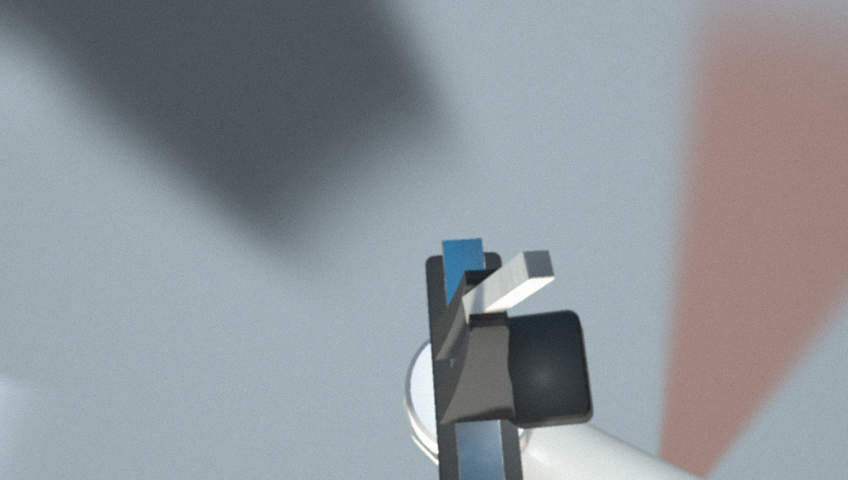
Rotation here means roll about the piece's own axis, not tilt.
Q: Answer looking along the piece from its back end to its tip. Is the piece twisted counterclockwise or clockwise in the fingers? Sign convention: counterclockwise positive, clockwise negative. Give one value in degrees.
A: -7

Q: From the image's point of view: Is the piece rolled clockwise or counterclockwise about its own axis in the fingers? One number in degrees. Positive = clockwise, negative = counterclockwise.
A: -7
